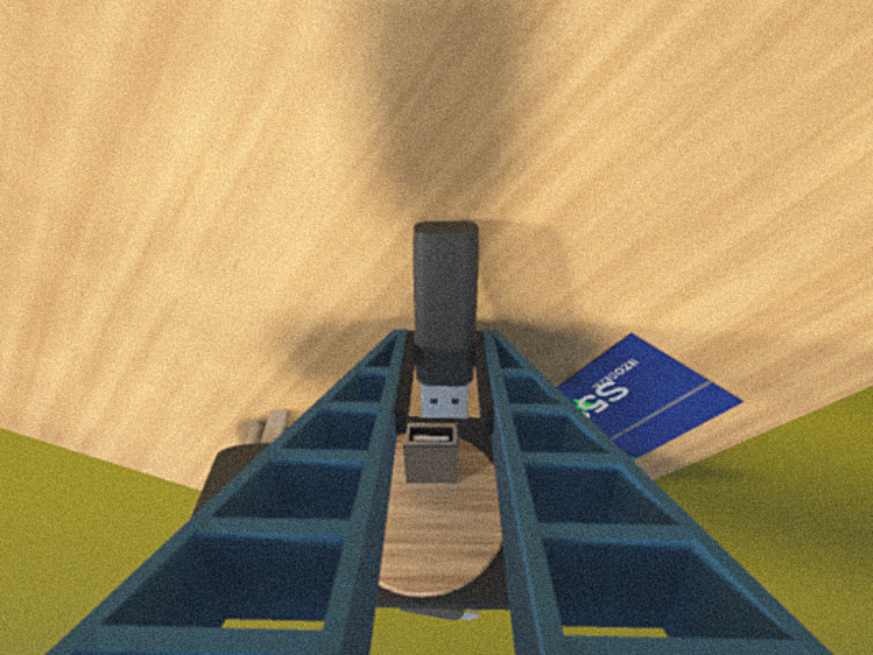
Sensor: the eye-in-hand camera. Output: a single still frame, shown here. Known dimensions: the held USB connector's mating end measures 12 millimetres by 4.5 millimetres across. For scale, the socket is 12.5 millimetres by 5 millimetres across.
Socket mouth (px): (431, 434)
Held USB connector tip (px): (444, 412)
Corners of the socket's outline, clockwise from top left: (409, 426), (453, 426), (453, 442), (408, 441)
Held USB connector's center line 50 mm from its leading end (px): (446, 231)
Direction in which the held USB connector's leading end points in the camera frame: [0.00, 0.87, 0.50]
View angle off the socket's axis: 33 degrees
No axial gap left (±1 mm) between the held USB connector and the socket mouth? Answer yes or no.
No
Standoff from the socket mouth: 9.3 mm
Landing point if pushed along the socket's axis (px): (444, 432)
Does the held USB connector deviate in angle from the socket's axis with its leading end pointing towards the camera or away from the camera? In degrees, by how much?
Towards, 14 degrees
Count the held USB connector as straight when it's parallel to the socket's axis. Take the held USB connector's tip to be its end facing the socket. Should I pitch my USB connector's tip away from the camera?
Yes.
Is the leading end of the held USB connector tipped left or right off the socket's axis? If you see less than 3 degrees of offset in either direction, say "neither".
neither
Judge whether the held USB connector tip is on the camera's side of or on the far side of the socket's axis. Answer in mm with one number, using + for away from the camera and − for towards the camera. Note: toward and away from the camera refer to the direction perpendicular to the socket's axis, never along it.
+0.5
